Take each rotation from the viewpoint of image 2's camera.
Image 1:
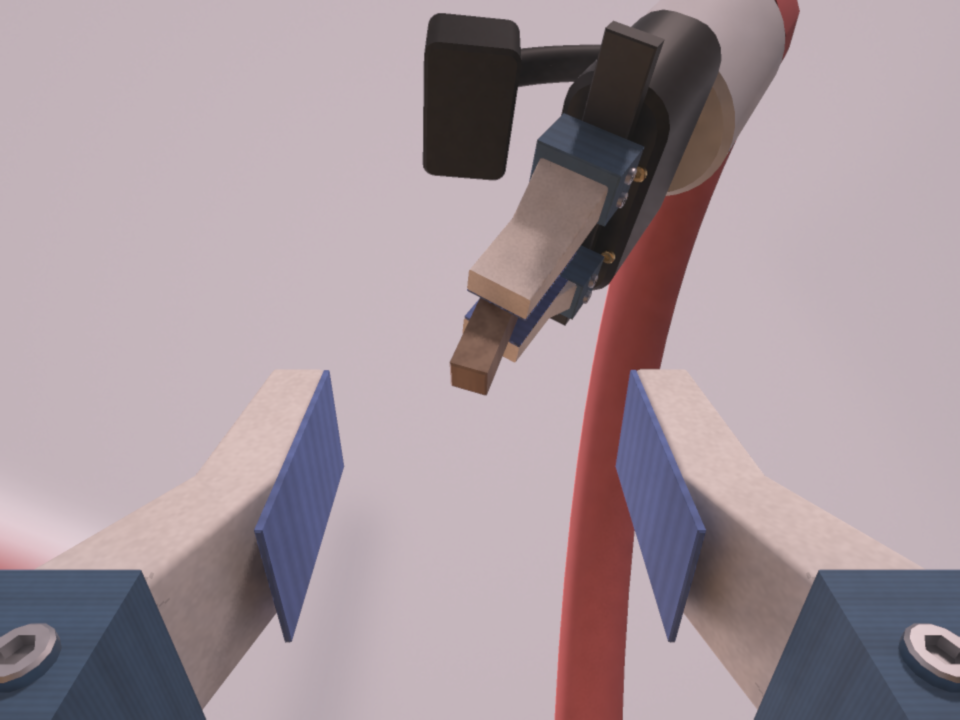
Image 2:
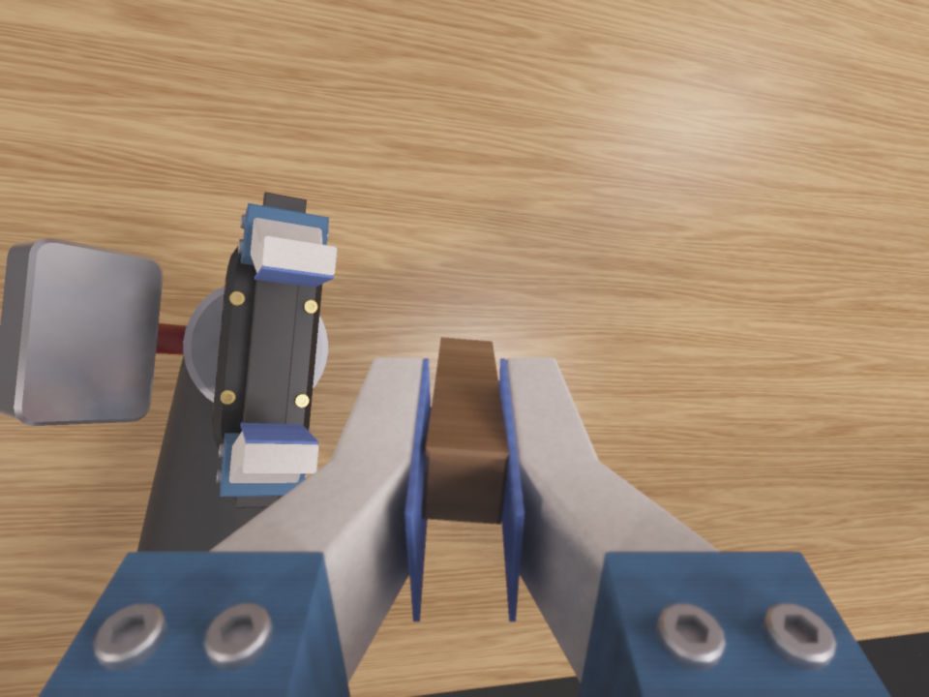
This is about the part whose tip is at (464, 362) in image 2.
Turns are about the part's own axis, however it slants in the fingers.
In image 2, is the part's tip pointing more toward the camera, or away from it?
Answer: away
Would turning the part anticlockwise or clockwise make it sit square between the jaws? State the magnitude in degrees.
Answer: anticlockwise, 5°
